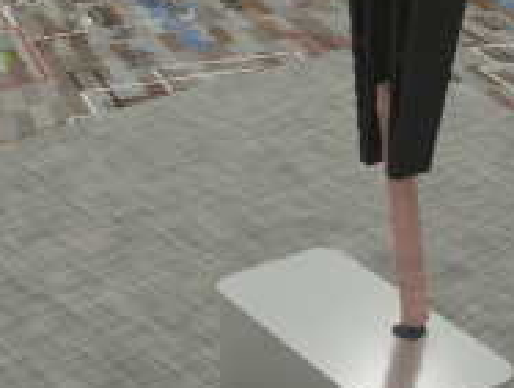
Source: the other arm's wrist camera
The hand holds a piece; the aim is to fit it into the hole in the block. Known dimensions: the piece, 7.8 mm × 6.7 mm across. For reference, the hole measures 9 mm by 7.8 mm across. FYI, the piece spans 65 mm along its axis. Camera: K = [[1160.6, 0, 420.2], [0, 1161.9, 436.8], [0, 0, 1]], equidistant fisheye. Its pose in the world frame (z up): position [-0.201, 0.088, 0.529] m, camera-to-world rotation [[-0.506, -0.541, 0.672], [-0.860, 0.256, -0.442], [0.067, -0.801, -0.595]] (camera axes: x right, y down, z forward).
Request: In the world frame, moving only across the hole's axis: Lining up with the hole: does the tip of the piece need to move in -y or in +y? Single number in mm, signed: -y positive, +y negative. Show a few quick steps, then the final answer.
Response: Move right ≈ -1.2 mm, along [-0.53, -0.85, 0.00]
Move away from the camera ≈ -4.4 mm, along [0.85, -0.53, 0.00]
y: -1.2 × -0.85 + -4.4 × -0.53 = 3.4 mm
=> -3.4
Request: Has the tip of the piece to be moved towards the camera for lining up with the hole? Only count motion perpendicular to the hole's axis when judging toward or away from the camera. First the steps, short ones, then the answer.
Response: Tip at [415, 319], hole at [409, 330]
Gap along the axis ≈ 0.9 mm
Pushed straight in, it lands at [415, 322]
Its miss has a component of 9.0 px away from the camera
Scale that way ≈ 2.03 px/mm
Offset = 9.0 / 2.03 = 4.4 mm
=> Yes
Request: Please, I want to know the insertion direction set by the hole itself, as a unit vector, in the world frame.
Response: [0.00, 0.00, -1.00]
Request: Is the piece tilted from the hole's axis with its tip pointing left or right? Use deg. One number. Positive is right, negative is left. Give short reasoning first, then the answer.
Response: Tip at [415, 319]
30 mm back along its center line: [404, 218]
If it were straight, that would be at [423, 213]
The difference has a component of 17.8 px left
At about 4.15 px/mm, that's 17.8 / 4.15 = 4.3 mm
Its top leans asin(4.3 / 30) = 8° that way, so its tip points right
=> +8
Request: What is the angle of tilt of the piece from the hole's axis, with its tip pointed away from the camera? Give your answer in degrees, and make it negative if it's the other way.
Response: +6
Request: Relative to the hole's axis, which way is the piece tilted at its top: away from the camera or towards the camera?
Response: Towards
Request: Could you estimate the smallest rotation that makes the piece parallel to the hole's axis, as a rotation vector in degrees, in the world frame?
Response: [10, 0, 0]
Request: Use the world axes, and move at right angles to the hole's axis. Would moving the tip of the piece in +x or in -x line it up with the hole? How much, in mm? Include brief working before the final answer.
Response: Move right ≈ -1.2 mm, along [-0.53, -0.85, 0.00]
Move away from the camera ≈ -4.4 mm, along [0.85, -0.53, 0.00]
x: -1.2 × -0.53 + -4.4 × 0.85 = -3.1 mm
=> 3.1 mm -x
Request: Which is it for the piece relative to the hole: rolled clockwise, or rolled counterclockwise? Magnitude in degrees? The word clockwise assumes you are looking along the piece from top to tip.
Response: Unclear from this view: probably between 23° clockwise and 17° counterclockwise. A closer look or another angle would help.
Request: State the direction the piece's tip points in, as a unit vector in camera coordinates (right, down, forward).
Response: [0.08, 0.74, 0.66]
